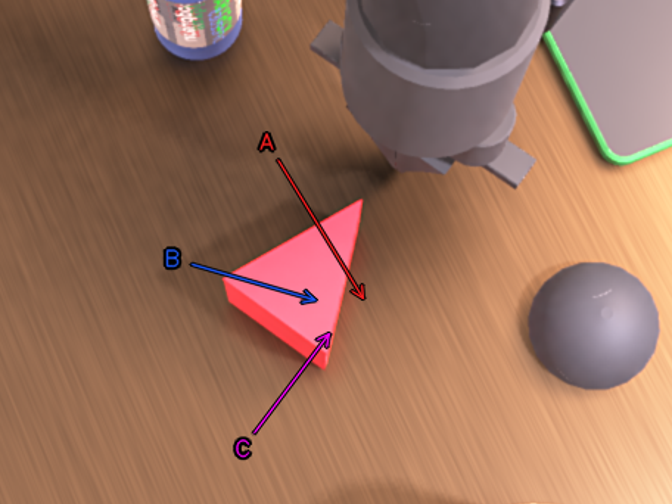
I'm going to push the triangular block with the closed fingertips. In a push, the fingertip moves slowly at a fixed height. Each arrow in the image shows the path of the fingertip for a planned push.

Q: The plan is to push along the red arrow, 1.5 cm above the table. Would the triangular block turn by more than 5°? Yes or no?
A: Yes
